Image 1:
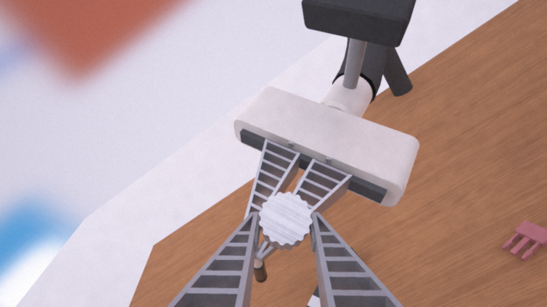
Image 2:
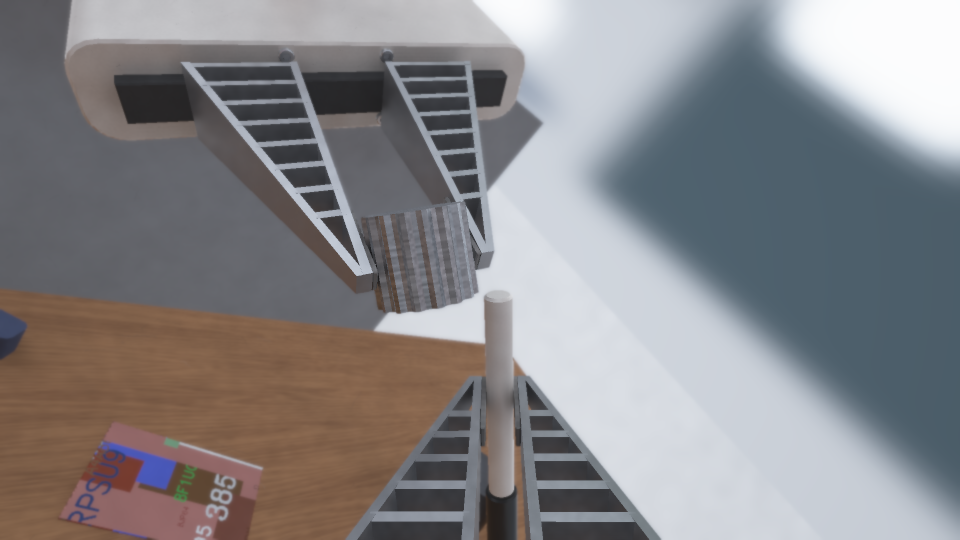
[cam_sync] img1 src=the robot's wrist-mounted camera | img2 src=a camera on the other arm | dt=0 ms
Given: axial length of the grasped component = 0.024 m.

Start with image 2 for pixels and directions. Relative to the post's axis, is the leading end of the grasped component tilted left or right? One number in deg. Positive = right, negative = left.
7
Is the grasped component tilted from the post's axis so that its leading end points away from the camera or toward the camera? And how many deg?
10° toward
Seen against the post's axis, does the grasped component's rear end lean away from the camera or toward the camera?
away
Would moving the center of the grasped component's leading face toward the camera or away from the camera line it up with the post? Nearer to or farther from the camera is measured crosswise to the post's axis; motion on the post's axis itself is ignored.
away
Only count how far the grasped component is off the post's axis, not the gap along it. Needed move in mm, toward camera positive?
-8.8 mm
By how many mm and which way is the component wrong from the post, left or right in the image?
19.1 mm left
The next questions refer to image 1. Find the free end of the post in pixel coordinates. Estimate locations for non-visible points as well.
(248, 228)
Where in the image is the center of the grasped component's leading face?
(284, 226)
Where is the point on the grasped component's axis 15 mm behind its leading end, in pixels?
(284, 221)
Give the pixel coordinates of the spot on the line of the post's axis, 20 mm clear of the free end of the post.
(244, 213)
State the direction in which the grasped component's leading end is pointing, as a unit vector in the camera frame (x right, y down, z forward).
[0.01, 0.42, 0.91]
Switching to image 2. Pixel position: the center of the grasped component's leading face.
(428, 298)
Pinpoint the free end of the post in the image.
(498, 294)
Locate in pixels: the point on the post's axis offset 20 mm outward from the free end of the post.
(497, 226)
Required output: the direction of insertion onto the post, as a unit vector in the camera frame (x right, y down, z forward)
[0.03, 0.94, 0.34]
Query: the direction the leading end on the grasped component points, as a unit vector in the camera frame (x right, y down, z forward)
[0.15, 0.97, 0.17]
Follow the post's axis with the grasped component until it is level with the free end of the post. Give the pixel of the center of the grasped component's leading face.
(429, 310)
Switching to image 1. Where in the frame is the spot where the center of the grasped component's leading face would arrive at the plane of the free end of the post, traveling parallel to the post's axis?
(284, 228)
